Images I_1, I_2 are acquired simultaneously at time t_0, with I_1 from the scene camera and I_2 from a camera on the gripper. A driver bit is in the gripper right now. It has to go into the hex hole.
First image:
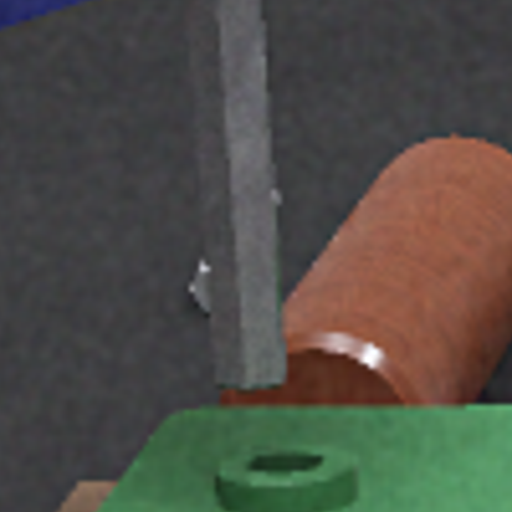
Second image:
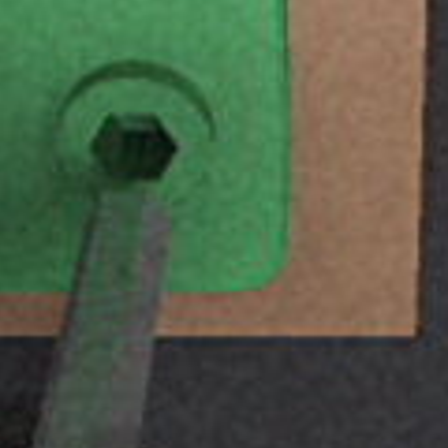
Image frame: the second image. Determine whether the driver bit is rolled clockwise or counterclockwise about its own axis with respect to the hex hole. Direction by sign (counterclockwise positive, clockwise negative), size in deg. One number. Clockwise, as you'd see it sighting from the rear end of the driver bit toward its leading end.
3

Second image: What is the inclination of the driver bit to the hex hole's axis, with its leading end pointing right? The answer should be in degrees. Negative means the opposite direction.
0

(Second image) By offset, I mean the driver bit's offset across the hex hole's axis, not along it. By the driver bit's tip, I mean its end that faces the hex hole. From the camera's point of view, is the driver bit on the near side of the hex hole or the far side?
The far side.

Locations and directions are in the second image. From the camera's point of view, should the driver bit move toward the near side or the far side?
Toward the near side.
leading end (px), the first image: (251, 383)
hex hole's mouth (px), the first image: (285, 462)
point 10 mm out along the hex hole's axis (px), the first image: (279, 379)
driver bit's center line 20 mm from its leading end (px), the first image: (239, 212)
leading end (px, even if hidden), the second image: (128, 221)
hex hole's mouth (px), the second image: (133, 147)
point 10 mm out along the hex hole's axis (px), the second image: (124, 196)
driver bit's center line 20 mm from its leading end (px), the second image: (106, 335)
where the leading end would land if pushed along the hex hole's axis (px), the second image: (137, 173)
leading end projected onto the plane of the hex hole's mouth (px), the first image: (258, 463)
